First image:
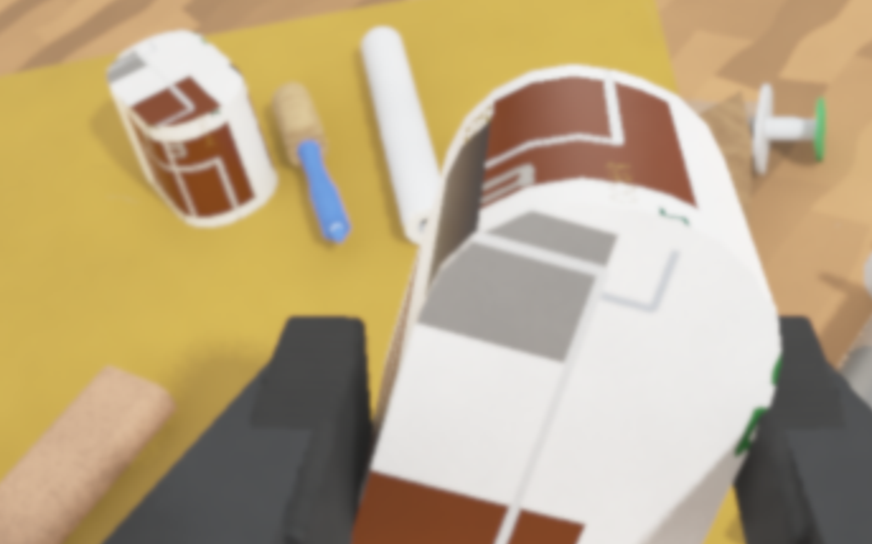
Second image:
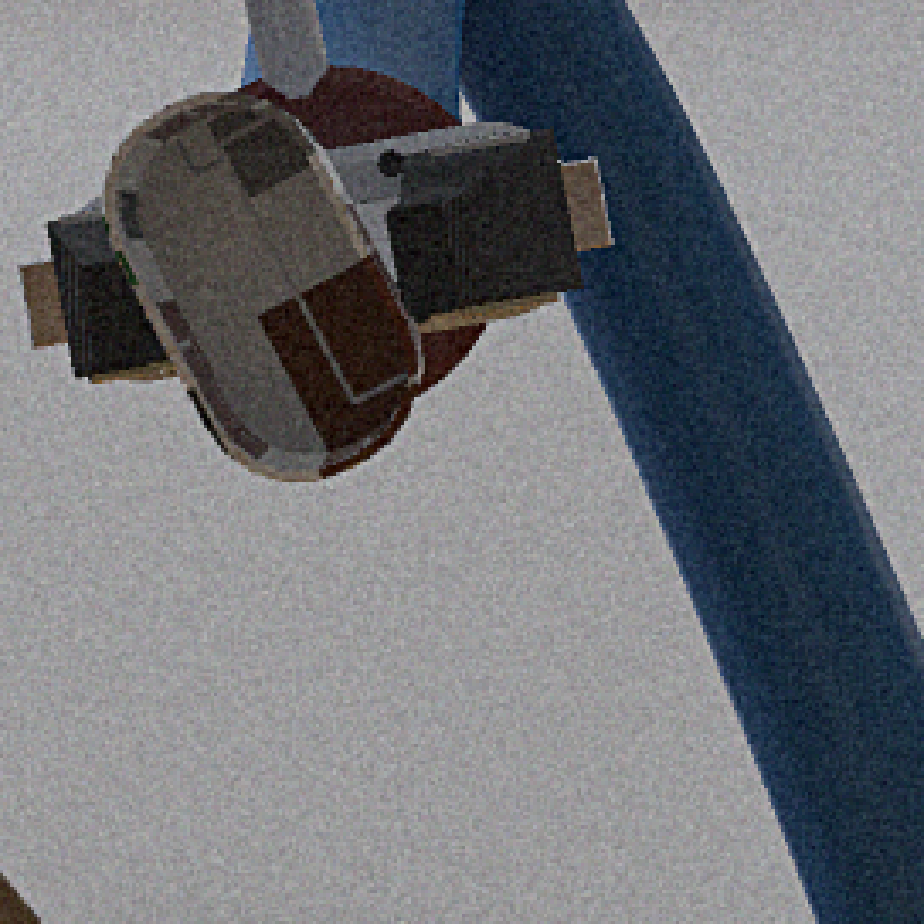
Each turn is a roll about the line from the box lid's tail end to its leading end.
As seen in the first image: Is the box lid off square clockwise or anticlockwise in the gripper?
Clockwise
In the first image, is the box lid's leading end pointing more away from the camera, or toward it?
Away
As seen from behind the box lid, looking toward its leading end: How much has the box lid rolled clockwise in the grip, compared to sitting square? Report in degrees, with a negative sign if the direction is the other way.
17
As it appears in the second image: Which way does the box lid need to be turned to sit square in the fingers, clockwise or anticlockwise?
Clockwise
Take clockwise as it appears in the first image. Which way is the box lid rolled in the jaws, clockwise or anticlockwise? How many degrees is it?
17° clockwise
